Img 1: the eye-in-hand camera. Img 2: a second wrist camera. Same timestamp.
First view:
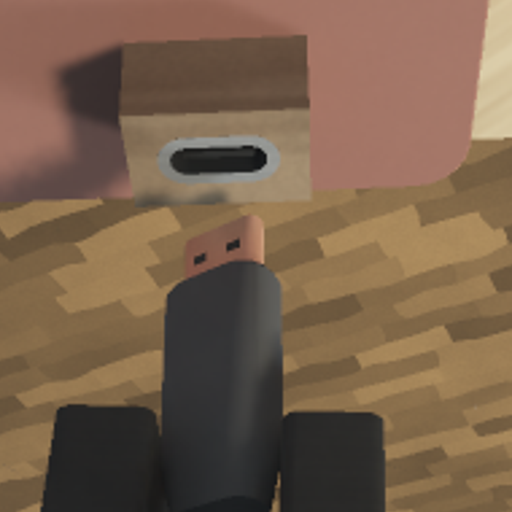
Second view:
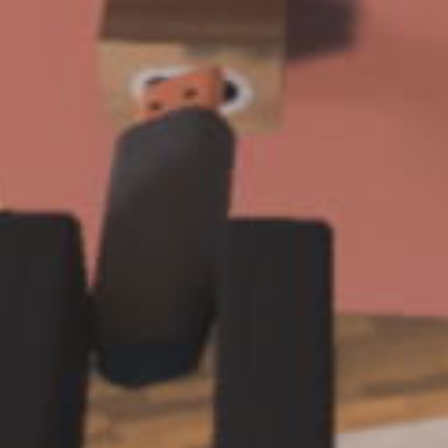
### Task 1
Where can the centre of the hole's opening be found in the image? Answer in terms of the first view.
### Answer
(218, 160)
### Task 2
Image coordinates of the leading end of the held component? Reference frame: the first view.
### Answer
(223, 233)
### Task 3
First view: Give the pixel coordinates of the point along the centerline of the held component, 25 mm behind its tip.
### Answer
(221, 455)
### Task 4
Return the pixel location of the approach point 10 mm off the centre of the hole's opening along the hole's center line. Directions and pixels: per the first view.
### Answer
(218, 241)
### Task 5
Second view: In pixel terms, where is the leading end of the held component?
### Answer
(182, 83)
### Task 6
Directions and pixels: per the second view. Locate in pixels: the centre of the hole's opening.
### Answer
(191, 90)
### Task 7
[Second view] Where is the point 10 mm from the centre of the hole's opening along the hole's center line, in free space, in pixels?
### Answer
(181, 167)
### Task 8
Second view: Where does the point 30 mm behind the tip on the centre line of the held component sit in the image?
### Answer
(148, 352)
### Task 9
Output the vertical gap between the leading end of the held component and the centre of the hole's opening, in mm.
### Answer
4.4 mm
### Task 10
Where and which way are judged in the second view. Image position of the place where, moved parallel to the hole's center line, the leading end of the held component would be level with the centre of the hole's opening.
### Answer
(187, 50)
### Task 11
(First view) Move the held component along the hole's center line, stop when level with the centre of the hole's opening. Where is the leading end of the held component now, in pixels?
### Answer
(224, 199)
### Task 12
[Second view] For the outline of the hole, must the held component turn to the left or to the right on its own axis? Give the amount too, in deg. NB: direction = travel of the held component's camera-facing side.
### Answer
Right, 28 degrees
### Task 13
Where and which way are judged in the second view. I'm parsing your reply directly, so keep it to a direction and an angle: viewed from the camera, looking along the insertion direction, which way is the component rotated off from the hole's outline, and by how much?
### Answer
counterclockwise 28°
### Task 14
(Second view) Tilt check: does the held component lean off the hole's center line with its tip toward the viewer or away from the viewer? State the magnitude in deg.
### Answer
0 degrees
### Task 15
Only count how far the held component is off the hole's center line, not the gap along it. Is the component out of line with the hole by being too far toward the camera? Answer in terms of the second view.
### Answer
Yes
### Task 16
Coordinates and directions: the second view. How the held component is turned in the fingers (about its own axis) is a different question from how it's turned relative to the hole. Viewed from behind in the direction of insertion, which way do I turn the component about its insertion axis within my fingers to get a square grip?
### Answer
Clockwise
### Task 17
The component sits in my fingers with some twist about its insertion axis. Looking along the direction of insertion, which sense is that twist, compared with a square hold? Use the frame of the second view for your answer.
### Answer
Counterclockwise
